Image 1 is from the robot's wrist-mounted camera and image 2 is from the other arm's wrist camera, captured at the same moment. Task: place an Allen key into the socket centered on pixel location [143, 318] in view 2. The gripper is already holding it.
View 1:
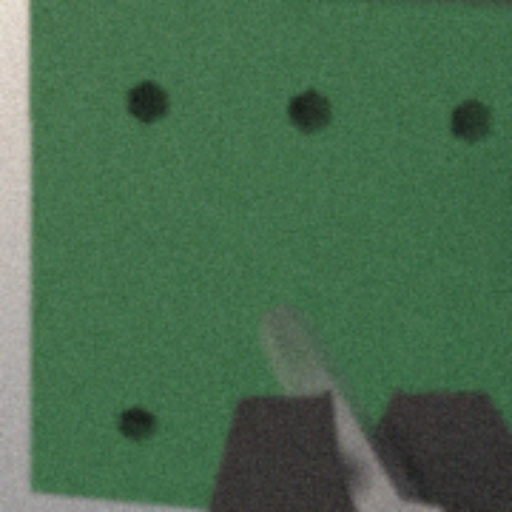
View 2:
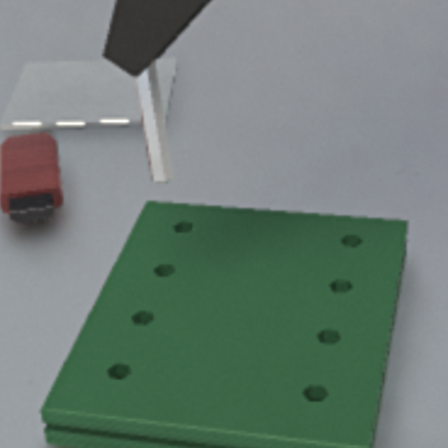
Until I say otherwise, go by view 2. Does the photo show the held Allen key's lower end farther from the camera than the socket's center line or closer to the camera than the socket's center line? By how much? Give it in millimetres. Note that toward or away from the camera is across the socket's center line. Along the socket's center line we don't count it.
closer, 5 mm
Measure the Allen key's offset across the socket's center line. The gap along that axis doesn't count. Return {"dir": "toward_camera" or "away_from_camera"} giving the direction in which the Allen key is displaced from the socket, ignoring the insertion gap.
{"dir": "toward_camera"}
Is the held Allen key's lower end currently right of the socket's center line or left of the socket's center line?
right
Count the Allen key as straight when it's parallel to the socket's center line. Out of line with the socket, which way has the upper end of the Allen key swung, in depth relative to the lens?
Away from the lens
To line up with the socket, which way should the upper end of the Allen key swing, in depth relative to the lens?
Toward the lens
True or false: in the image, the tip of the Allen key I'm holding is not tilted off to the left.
True
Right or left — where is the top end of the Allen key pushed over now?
It is pushed over to the left.
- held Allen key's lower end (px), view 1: (283, 326)
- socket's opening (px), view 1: (310, 112)
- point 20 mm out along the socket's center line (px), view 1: (310, 159)
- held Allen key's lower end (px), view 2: (162, 180)
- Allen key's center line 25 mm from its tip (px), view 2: (146, 79)
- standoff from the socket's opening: 45 mm
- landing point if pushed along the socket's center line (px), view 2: (177, 326)
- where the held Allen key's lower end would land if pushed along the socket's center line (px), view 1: (290, 181)
